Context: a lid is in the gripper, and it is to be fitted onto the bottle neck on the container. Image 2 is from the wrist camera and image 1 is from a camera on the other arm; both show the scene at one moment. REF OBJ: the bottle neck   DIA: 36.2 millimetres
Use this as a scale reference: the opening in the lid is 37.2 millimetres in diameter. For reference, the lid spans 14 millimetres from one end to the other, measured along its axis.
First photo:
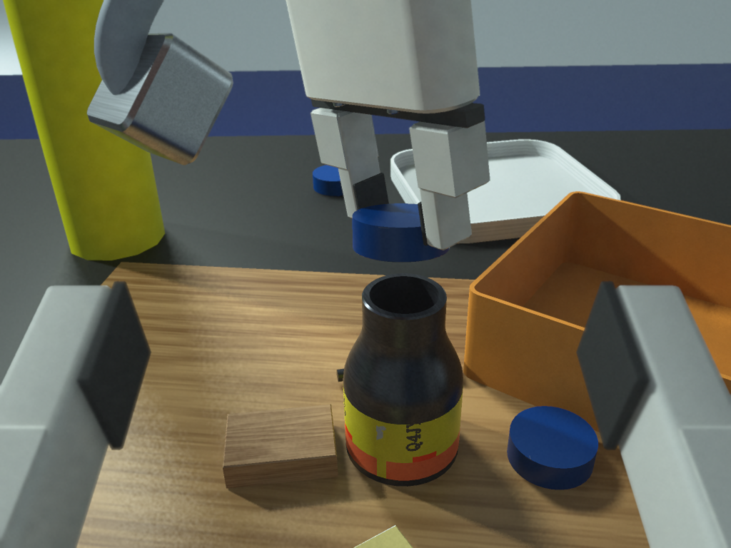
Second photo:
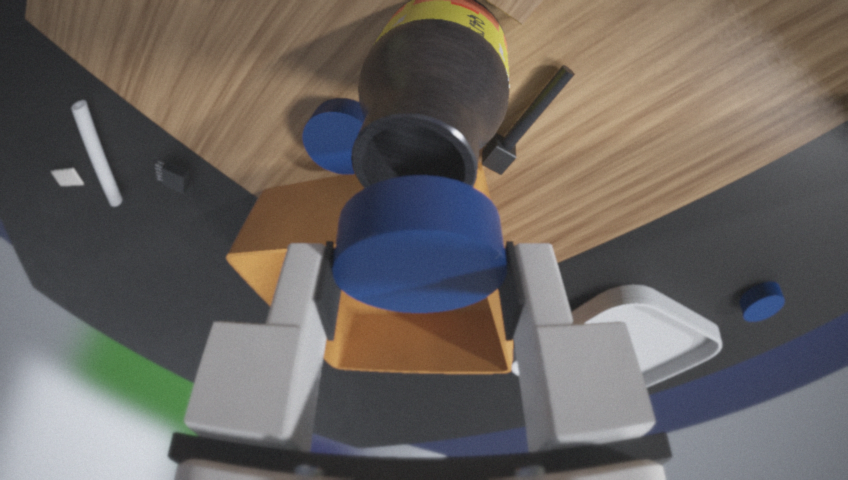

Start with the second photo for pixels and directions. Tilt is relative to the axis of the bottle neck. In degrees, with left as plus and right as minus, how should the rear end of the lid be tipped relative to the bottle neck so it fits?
+10°
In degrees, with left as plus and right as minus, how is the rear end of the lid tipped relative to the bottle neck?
-10°
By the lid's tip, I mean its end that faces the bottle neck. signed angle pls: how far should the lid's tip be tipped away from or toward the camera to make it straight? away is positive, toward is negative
+6°
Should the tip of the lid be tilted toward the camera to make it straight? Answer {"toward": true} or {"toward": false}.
{"toward": false}
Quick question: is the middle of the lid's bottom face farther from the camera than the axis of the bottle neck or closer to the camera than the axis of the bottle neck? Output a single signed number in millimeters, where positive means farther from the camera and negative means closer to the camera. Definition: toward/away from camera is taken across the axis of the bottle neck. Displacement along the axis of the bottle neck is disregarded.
1.3
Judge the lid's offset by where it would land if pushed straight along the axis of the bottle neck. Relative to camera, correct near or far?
Near
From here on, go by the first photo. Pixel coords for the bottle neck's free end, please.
(404, 294)
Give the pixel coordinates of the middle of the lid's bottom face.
(401, 247)
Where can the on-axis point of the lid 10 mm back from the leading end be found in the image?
(401, 224)
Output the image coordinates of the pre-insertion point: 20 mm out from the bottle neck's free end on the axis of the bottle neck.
(404, 253)
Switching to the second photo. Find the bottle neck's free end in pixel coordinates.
(412, 169)
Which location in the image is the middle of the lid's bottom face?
(419, 228)
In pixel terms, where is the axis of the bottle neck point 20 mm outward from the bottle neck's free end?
(399, 221)
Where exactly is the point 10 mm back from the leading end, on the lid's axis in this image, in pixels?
(419, 263)
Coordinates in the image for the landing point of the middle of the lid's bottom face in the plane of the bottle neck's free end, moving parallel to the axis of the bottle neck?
(430, 177)
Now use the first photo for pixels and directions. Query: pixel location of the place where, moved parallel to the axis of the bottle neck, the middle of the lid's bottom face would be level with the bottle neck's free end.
(400, 287)
